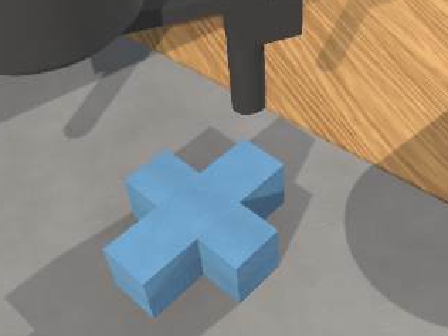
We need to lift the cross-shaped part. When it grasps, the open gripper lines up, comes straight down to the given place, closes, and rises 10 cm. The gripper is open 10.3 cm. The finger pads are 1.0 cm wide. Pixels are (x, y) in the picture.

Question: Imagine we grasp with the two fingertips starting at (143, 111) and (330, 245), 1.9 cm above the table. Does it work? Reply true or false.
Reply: true
